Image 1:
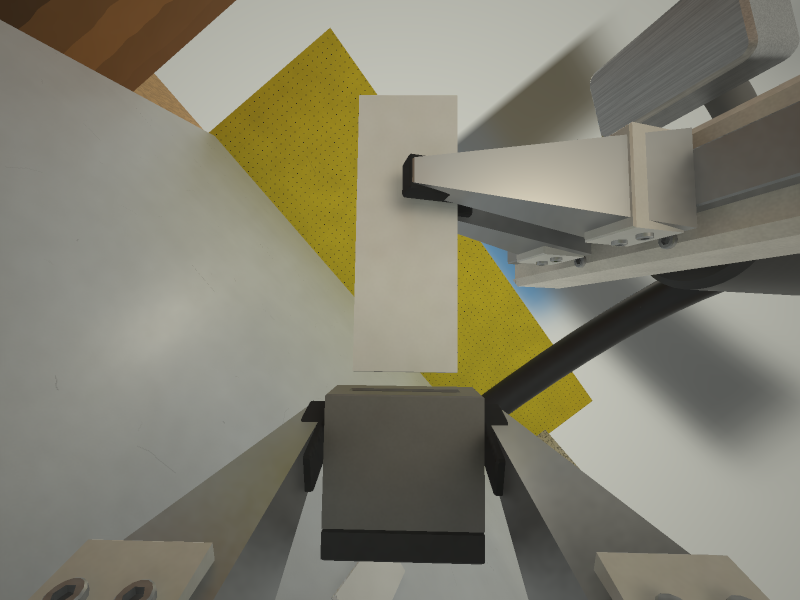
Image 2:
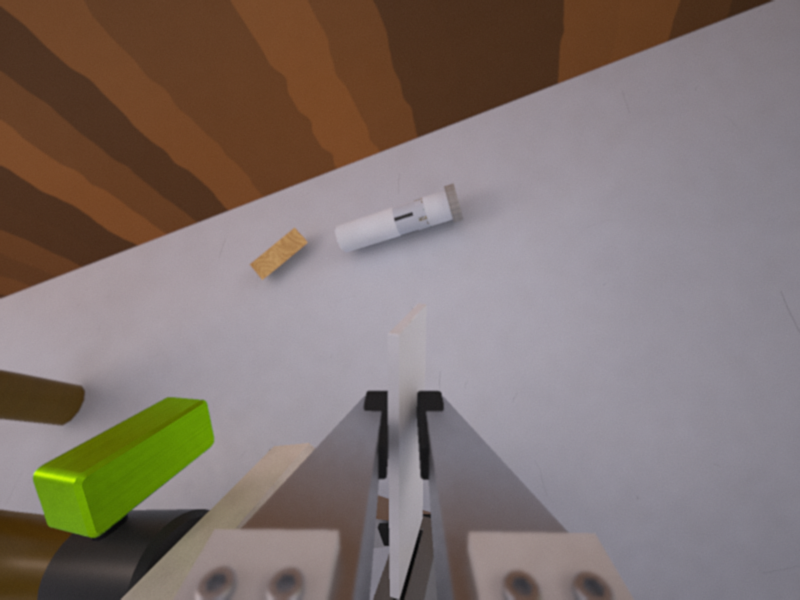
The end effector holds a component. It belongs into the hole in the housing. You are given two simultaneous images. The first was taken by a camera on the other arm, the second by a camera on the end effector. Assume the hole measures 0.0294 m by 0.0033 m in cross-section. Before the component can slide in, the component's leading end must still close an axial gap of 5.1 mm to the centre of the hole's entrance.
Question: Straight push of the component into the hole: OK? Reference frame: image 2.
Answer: Yes. It's lined up and straight, so push it straight in.

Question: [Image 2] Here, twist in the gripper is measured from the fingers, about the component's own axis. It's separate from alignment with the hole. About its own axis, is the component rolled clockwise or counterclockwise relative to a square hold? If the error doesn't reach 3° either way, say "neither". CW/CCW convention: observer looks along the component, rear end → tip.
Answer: Clockwise
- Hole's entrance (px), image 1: (404,390)
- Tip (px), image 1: (404,371)
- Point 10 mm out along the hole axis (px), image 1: (404,354)
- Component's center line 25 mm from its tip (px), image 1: (405,283)
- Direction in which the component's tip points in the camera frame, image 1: [-0.01, 1.00, -0.08]
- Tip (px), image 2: (408,553)
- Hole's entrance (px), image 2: (408,565)
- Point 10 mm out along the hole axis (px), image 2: (408,541)
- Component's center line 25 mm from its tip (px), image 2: (408,489)
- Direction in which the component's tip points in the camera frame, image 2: [0.00, 0.97, 0.24]
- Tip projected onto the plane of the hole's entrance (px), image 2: (408,565)
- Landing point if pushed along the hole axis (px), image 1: (404,390)
